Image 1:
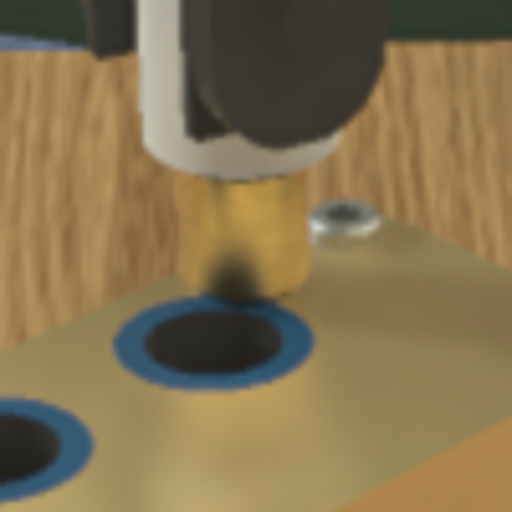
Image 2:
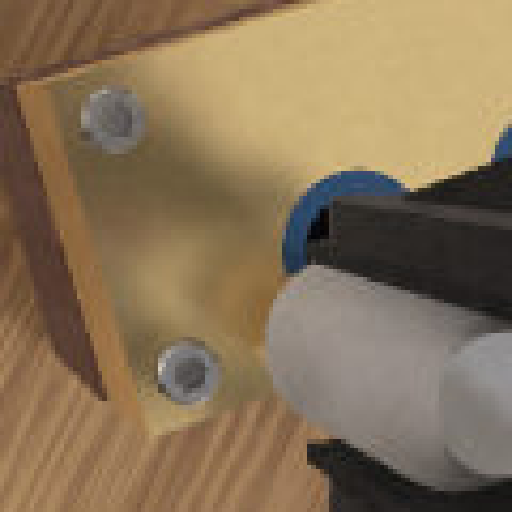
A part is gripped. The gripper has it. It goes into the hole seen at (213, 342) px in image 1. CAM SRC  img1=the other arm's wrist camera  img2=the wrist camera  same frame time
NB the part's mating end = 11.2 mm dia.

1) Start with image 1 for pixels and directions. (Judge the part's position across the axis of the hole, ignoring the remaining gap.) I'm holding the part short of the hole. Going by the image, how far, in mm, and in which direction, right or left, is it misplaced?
3 mm, right
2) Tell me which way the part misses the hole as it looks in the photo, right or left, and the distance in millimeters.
Right, 3 millimeters
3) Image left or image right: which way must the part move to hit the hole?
Image left
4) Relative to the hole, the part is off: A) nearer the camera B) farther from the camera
B
